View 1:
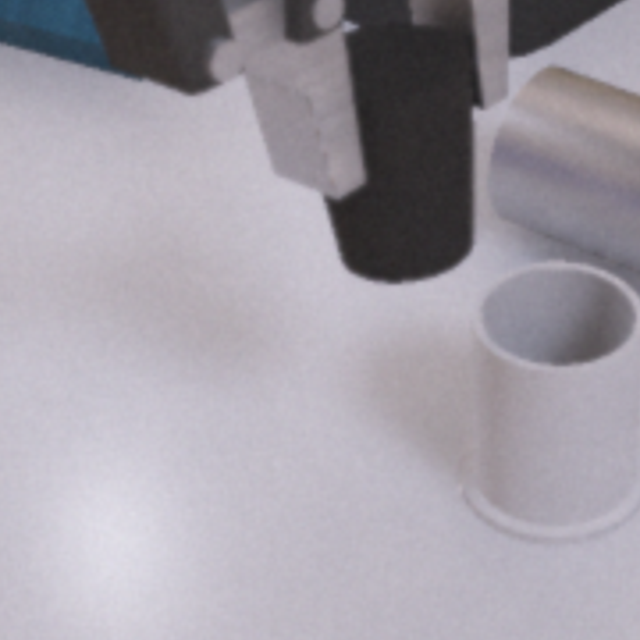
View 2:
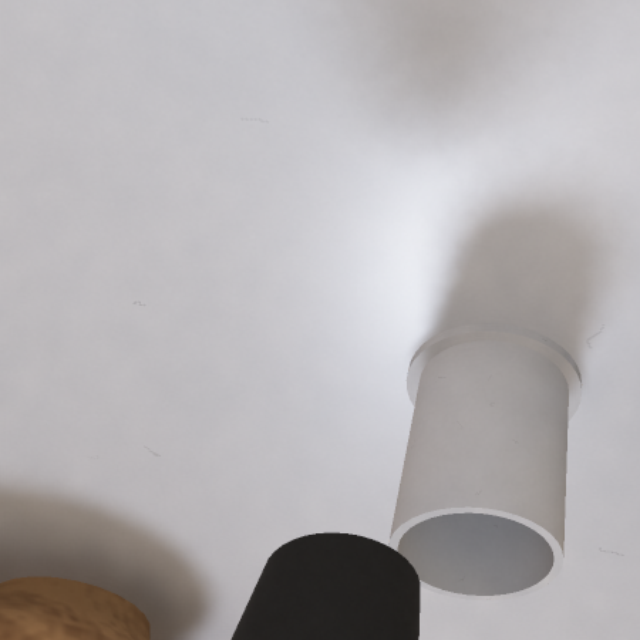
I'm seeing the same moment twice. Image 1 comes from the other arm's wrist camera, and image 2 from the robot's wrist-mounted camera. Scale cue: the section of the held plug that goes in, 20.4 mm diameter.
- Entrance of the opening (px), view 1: (558, 315)
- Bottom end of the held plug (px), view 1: (407, 246)
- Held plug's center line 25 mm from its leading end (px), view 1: (384, 74)
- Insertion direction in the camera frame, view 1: [-0.01, 0.82, 0.58]
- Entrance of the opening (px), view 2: (476, 556)
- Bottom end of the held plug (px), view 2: (342, 584)
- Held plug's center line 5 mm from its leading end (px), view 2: (332, 624)
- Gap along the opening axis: 12.5 mm
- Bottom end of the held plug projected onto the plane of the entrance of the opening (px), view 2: (363, 487)
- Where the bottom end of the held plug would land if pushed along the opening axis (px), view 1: (409, 321)

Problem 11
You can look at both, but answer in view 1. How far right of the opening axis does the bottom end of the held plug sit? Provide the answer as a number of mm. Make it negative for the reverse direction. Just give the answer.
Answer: -20.0

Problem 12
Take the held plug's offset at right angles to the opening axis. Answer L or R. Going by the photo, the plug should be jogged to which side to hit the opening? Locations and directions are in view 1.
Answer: R

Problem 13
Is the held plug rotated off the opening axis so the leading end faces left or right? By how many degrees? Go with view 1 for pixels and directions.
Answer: Right, 5°

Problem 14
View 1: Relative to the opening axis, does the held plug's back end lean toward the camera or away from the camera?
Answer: Away

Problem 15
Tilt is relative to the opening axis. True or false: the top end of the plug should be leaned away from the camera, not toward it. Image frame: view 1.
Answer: False

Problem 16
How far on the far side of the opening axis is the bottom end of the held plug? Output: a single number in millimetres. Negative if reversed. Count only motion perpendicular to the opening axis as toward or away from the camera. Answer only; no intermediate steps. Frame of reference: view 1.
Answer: -1.3

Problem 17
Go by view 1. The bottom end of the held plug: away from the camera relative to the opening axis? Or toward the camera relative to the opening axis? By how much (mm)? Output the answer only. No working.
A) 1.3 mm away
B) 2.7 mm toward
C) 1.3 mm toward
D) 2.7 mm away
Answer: C
